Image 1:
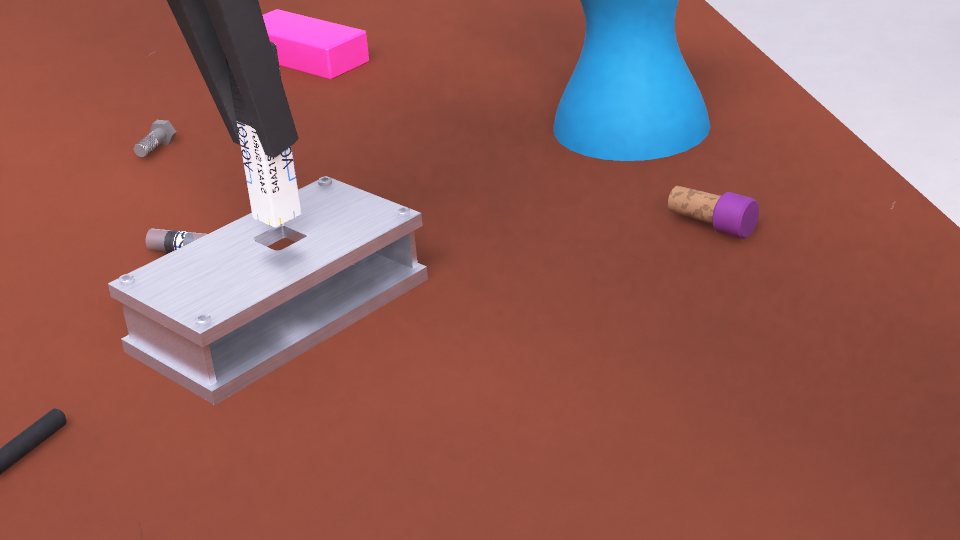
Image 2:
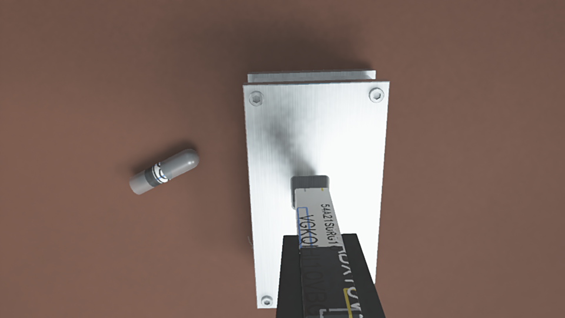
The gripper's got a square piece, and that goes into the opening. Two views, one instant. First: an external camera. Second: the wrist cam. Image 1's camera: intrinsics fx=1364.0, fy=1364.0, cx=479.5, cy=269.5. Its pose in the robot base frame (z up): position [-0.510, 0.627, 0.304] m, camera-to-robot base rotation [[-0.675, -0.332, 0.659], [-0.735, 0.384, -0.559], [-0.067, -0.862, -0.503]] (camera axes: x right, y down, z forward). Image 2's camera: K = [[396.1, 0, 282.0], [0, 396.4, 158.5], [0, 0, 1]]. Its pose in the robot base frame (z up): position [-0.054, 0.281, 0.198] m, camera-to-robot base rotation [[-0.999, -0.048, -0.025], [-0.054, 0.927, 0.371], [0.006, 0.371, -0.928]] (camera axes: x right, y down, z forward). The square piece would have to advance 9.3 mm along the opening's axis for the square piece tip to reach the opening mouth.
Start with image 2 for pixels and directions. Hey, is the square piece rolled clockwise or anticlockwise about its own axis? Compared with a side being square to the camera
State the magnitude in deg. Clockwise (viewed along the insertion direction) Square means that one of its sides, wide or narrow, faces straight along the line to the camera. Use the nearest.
8.1° clockwise
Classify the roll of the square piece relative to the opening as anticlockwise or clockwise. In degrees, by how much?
0.0°
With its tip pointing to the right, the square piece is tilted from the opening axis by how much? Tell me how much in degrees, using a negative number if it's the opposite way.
0.0
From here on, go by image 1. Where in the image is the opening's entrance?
(280, 236)
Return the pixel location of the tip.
(277, 217)
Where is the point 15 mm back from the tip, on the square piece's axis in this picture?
(272, 185)
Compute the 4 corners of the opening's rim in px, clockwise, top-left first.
(252, 239), (282, 223), (308, 234), (278, 250)
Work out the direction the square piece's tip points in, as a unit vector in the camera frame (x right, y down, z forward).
[0.07, 0.86, 0.50]
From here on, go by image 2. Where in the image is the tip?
(312, 202)
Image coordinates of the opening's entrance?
(310, 192)
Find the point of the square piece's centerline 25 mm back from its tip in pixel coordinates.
(316, 233)
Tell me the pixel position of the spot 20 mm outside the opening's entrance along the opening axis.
(313, 214)
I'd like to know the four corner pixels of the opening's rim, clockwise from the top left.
(292, 177), (328, 176), (327, 208), (292, 208)
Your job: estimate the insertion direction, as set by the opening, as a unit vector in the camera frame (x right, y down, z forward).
[-0.01, -0.37, 0.93]
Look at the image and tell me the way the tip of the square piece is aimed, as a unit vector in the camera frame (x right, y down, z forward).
[-0.01, -0.37, 0.93]
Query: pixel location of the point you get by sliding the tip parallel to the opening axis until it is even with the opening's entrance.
(310, 192)
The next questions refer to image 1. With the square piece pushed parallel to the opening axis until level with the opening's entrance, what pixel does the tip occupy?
(280, 237)
